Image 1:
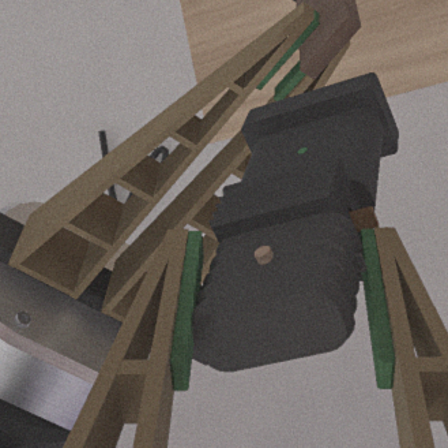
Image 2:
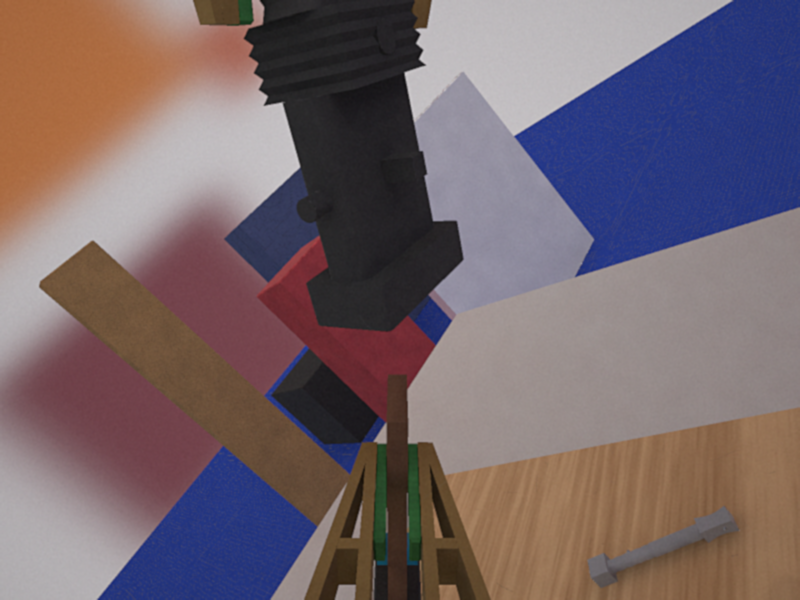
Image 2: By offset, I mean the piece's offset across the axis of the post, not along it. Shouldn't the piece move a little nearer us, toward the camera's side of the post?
No

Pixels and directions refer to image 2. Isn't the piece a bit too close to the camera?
Yes

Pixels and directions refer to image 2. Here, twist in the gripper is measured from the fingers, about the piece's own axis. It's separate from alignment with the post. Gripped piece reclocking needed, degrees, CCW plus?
-22°

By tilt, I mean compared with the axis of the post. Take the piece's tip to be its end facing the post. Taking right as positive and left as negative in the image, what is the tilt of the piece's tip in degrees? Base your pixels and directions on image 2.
12°

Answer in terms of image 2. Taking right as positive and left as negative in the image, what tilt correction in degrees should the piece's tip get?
-12°

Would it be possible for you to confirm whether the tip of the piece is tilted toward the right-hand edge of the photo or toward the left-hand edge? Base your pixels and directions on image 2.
It is tilted toward the right-hand edge.

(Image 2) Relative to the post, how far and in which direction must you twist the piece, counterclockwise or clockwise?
Twist it 30° counterclockwise.

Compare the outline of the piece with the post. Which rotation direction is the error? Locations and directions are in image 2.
Clockwise
